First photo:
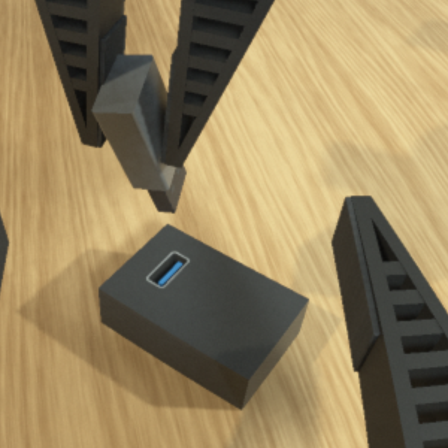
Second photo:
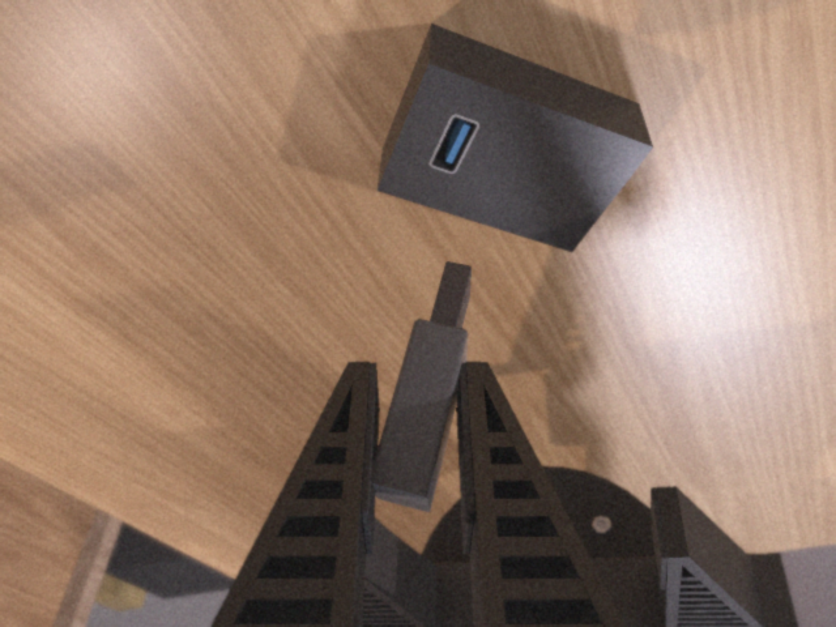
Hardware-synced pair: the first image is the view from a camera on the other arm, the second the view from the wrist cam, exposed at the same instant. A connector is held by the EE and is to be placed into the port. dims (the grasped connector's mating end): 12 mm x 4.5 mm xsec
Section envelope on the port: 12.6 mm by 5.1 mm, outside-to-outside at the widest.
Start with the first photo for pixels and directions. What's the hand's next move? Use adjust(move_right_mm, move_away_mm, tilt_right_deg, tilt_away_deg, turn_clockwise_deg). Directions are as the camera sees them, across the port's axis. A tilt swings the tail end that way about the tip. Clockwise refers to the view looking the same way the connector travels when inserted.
adjust(-0.3, 4.5, 16, 13, 20)
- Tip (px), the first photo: [172, 192]
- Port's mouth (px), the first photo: [168, 269]
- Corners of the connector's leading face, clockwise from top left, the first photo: [170, 171], [187, 172], [175, 214], [157, 212]
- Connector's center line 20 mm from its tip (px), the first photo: [149, 141]
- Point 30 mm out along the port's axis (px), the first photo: [171, 190]
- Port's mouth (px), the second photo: [453, 145]
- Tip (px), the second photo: [458, 279]
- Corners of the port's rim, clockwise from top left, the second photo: [453, 115], [477, 124], [453, 172], [430, 164]
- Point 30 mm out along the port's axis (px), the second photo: [452, 246]
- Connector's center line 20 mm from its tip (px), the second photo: [430, 384]
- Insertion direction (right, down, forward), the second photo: [0.04, -0.76, 0.65]
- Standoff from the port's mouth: 33.8 mm
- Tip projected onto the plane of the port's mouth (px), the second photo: [459, 162]
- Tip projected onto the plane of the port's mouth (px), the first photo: [168, 281]
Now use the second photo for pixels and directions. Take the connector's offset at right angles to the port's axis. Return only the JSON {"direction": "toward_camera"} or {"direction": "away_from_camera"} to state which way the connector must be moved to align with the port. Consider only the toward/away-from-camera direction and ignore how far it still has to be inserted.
{"direction": "toward_camera"}
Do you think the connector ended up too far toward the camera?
No
